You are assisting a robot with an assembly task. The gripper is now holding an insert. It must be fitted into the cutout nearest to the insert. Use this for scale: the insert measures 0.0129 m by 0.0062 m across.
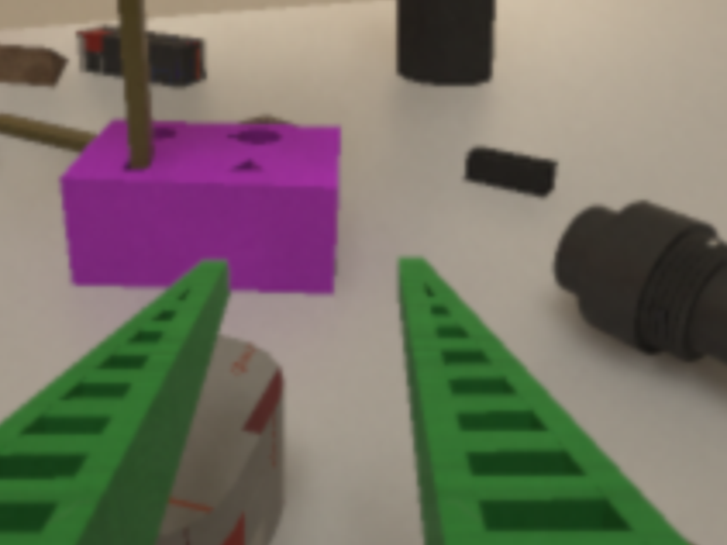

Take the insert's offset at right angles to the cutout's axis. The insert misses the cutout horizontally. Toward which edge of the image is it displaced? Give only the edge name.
right
